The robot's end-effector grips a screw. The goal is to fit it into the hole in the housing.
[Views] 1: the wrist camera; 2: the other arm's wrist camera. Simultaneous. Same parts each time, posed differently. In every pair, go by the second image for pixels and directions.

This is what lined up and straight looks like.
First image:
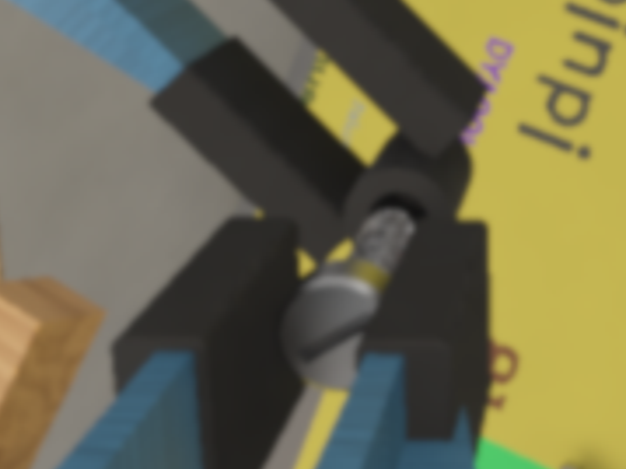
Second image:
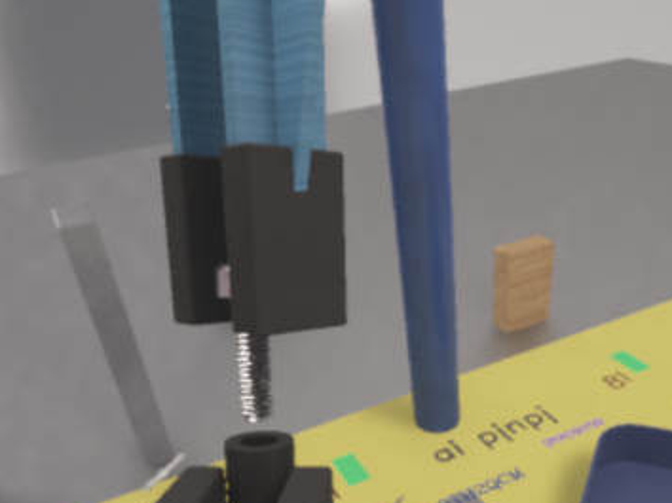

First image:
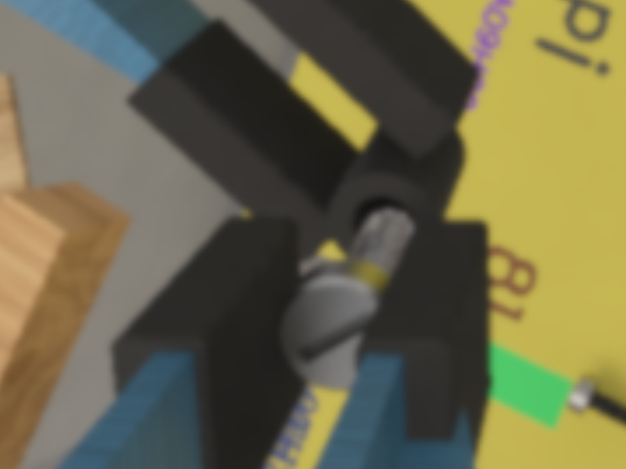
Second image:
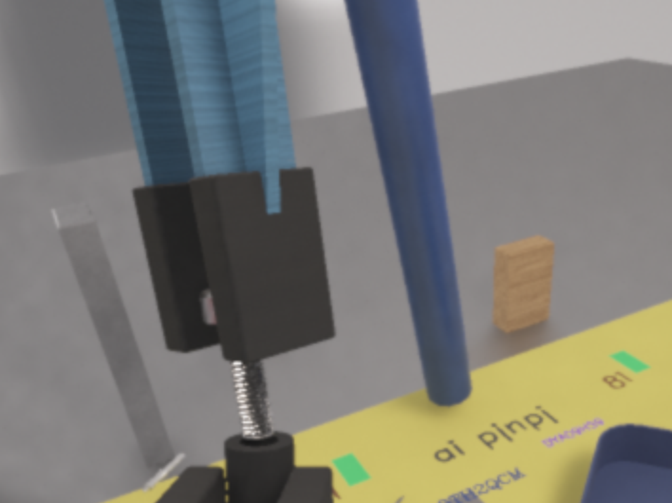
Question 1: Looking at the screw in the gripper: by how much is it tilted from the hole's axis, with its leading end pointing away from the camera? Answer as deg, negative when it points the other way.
+2
